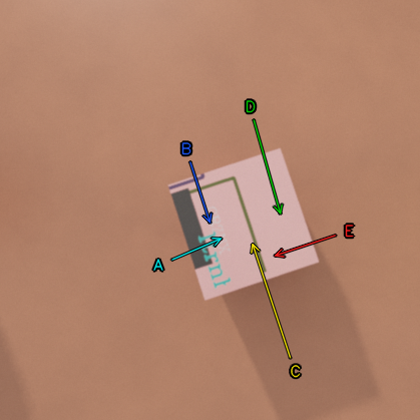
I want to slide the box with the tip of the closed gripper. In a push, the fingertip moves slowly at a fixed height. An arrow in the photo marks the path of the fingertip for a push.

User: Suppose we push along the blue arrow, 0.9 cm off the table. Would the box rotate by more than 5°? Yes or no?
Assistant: Yes
